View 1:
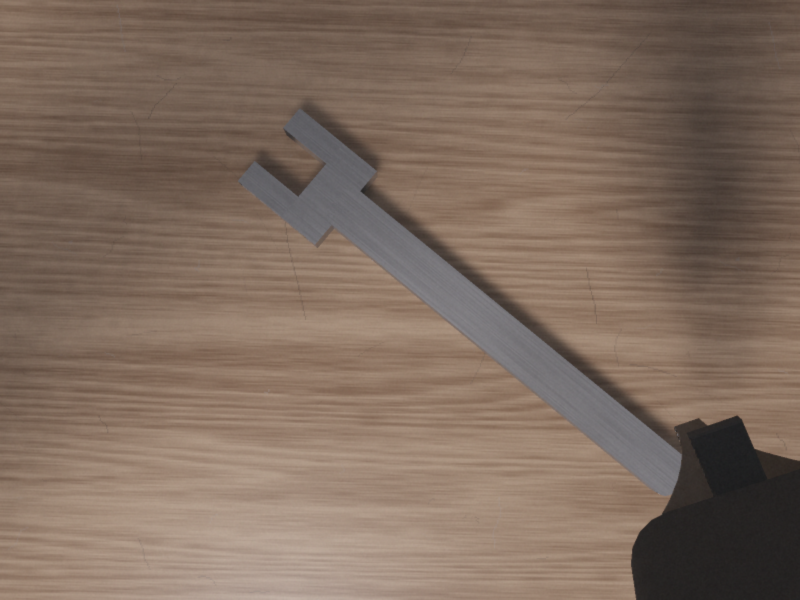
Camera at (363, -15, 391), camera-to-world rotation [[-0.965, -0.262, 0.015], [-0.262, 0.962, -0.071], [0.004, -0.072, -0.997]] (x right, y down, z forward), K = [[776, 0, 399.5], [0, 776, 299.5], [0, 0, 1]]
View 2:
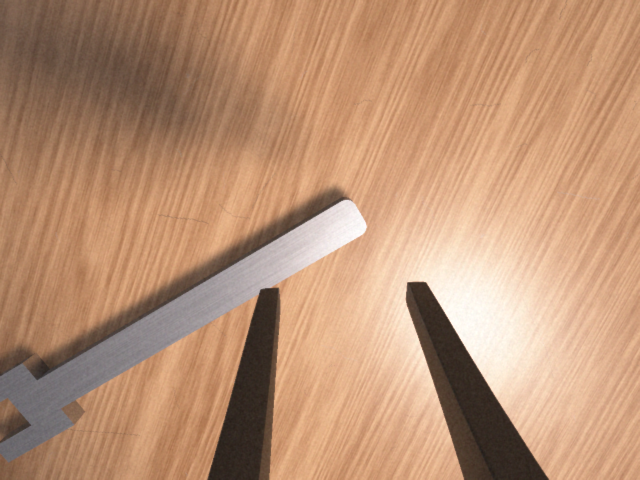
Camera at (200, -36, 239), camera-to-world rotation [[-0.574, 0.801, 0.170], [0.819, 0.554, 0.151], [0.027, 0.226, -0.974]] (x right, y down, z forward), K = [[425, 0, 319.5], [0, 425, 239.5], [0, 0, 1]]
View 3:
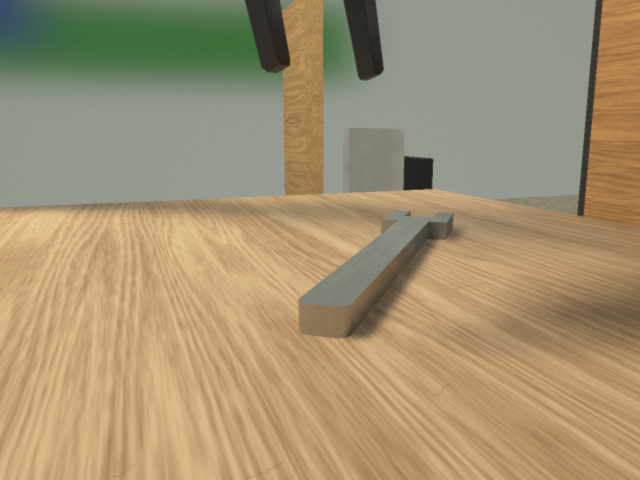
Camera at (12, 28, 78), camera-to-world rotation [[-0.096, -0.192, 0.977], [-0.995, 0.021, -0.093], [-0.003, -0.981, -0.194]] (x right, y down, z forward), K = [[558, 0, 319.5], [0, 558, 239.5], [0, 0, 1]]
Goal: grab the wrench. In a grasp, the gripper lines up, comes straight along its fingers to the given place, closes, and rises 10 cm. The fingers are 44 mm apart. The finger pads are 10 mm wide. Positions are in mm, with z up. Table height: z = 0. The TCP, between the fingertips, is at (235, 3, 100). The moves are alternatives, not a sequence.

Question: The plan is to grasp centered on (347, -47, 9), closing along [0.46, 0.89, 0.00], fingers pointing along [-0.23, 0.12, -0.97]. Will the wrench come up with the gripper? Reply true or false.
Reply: true

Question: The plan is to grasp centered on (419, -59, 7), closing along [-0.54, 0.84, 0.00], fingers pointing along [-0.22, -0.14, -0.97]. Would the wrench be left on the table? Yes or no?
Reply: Yes

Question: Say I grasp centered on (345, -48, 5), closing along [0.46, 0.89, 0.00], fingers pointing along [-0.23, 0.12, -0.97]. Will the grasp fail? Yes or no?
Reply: No

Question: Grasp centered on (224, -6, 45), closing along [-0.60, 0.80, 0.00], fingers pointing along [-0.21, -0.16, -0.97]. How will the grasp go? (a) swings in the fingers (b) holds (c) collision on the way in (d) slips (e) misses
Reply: e

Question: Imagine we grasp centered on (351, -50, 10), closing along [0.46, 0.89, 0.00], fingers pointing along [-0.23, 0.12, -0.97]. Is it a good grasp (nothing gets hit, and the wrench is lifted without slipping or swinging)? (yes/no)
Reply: yes

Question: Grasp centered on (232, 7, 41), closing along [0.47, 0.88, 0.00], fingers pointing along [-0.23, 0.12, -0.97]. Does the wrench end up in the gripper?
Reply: No.

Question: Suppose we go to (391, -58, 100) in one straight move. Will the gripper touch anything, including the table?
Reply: No.

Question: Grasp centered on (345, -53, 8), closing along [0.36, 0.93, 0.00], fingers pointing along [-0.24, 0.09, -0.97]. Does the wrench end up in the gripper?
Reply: Yes.

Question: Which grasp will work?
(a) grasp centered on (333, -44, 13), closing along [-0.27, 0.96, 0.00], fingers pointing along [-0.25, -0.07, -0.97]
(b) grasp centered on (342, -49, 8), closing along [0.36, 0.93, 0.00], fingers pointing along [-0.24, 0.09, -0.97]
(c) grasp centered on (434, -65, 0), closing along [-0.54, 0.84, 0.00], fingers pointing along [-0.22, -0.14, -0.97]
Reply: (b)

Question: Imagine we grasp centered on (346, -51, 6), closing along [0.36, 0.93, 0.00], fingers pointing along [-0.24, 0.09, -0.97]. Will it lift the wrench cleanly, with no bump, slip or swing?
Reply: Yes.
